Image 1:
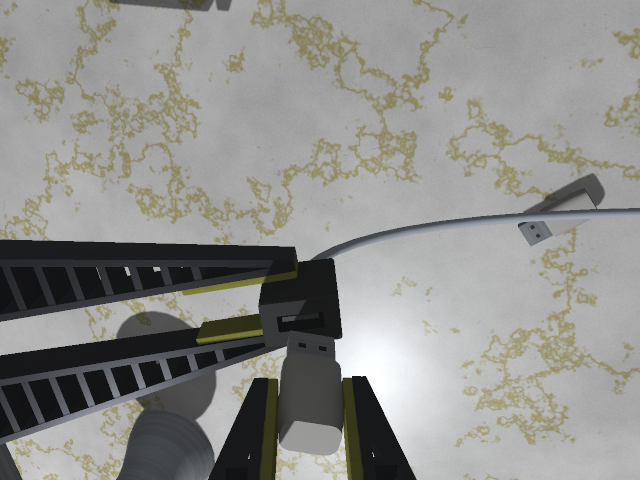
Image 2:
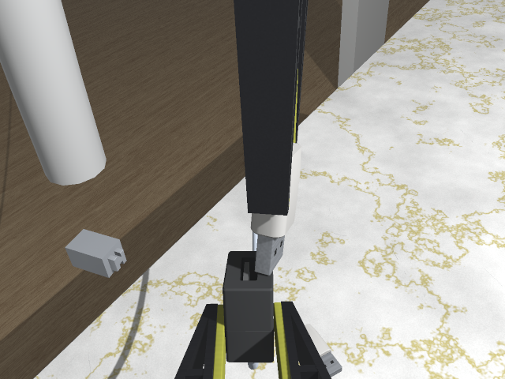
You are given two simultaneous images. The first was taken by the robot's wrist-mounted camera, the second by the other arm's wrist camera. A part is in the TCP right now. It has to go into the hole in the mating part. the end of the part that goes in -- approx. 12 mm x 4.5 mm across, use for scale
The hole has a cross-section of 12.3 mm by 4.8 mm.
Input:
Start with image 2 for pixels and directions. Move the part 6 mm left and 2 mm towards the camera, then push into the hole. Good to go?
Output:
Not yet. Tilt the part's back end 5.5° left, pivoting on its tip. Roll it 18.6° counterclockwise, as seen from its back end. Then make that move, and push it straight in.
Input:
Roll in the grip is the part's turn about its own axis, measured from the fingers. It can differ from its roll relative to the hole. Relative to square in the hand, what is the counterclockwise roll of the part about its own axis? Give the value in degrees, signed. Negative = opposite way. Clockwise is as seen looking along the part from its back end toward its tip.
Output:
-12.2
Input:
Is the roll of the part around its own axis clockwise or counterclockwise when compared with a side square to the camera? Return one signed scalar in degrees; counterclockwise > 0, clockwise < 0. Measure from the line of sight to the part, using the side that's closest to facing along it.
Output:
-15.8
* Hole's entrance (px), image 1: (300, 322)
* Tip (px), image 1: (310, 340)
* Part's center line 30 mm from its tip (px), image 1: (310, 423)
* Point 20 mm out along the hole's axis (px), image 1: (299, 365)
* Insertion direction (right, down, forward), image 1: [-0.01, -0.38, 0.93]
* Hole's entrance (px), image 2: (249, 268)
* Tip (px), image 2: (269, 263)
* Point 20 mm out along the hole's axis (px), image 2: (247, 202)
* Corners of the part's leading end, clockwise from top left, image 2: (268, 251), (282, 255), (269, 276), (254, 272)
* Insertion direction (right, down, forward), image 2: [0.03, 0.93, 0.37]
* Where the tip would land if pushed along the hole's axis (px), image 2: (269, 264)
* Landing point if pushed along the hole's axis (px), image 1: (310, 339)
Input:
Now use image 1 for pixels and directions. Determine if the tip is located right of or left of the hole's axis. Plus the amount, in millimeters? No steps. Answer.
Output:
Right, 3 mm
